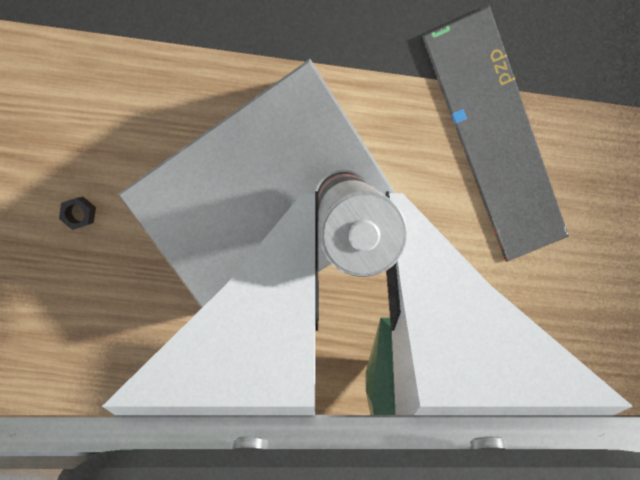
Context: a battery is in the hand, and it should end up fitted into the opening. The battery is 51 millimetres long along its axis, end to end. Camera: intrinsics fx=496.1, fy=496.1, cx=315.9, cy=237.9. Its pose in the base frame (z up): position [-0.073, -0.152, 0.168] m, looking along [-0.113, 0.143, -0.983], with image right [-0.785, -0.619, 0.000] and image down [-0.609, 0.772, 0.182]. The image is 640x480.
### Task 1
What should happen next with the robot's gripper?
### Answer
It's lined up and straight, so push it straight in.

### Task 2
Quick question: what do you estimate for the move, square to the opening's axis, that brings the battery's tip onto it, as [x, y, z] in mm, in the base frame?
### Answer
[-0.1, 0.2, 0.0]

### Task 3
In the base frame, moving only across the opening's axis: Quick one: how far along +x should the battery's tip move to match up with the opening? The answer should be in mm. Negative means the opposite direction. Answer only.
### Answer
0

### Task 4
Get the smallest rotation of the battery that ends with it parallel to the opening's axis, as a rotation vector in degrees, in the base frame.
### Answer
[0, 0, 0]

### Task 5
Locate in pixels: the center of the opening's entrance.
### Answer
(342, 198)

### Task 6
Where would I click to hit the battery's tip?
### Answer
(344, 201)

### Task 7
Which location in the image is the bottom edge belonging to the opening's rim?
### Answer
(342, 224)

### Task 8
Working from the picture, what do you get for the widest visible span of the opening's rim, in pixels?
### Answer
53

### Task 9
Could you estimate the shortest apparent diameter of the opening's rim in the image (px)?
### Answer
52

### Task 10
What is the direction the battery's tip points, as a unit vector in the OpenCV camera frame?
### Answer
[0.00, -0.18, 0.98]

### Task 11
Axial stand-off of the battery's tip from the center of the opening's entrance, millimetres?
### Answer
Hard to tell when looking along the axis: about 3 to 18 mm. A side view would settle it.

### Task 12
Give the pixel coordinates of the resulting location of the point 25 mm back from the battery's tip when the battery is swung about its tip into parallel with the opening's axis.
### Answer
(351, 214)

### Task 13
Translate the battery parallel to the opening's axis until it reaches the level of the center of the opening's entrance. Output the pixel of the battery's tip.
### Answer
(343, 197)
